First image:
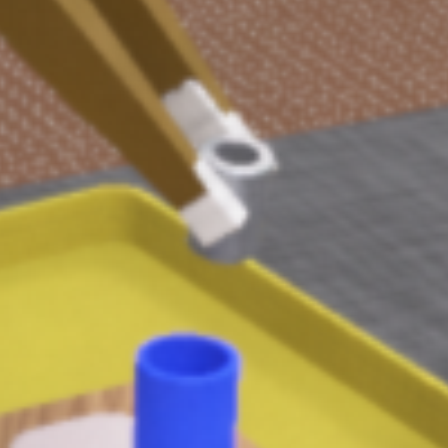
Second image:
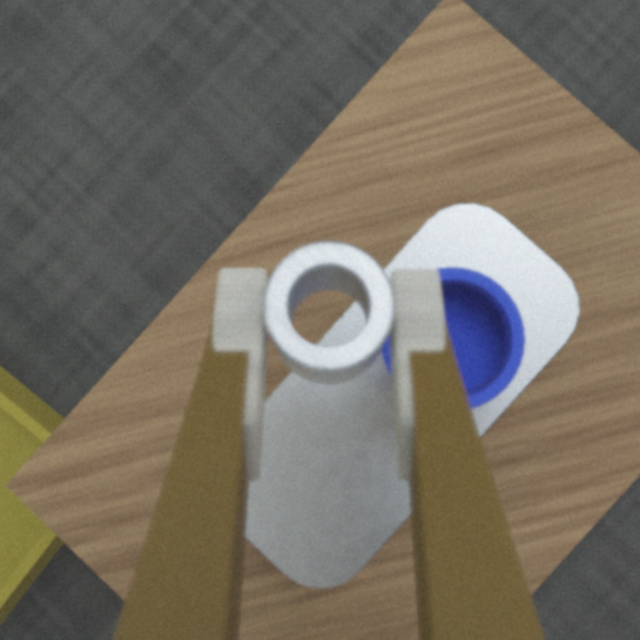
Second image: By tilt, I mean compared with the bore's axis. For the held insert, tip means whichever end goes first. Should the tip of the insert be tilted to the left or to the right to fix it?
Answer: The tip should be tilted to the right.

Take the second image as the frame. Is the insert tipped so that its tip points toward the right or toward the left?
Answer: Its tip points toward the left.

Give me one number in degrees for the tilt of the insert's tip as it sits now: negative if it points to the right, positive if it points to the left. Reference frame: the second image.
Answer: +5°

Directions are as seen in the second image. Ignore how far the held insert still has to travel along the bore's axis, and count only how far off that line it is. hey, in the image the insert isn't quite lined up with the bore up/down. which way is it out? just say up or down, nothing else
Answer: up

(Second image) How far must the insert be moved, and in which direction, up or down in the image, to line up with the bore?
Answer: 1.6 mm down

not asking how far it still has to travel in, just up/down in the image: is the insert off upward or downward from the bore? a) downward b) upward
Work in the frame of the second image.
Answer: b

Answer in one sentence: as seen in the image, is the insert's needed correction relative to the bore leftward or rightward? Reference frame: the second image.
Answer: Its needed correction is rightward.

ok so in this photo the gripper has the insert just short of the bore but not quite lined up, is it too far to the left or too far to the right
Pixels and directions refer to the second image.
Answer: too far to the left

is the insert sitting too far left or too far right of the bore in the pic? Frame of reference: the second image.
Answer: too far left

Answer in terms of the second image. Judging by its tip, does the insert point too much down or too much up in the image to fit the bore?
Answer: down

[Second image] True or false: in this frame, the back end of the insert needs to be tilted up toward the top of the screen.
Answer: False

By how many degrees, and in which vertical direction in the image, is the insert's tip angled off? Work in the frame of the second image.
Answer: 7° down
